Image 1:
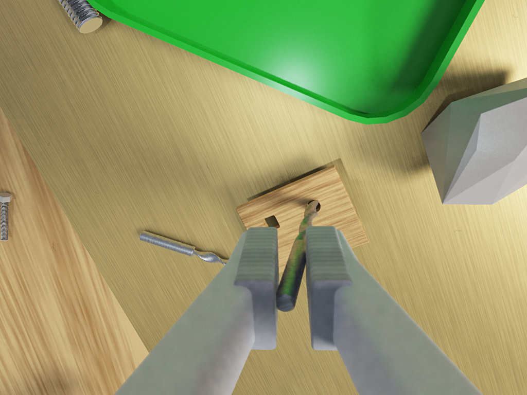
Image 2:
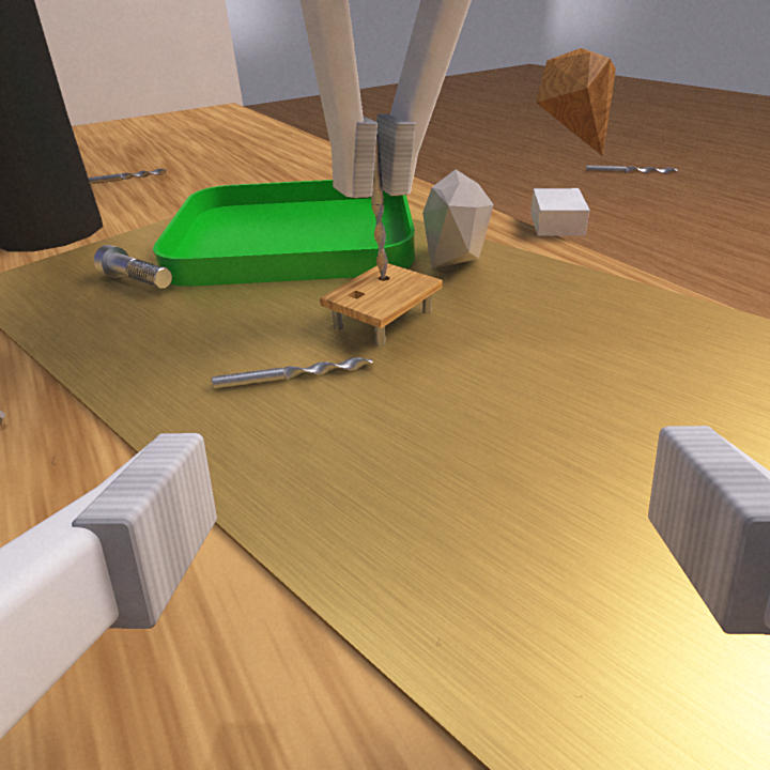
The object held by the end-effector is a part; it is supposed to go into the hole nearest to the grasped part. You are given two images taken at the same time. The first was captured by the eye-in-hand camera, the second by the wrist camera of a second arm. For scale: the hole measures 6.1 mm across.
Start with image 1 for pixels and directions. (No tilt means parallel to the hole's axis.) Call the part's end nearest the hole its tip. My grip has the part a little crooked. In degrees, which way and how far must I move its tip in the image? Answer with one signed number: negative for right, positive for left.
2°
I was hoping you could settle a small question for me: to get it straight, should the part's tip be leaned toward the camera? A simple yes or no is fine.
No
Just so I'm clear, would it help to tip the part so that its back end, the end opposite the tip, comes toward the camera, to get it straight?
Yes
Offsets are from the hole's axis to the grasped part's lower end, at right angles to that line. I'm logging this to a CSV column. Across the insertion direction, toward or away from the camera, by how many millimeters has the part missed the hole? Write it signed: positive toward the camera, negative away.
0.9
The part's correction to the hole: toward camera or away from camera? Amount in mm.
Away from camera, 0.9 mm.
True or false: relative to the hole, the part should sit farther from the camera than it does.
True
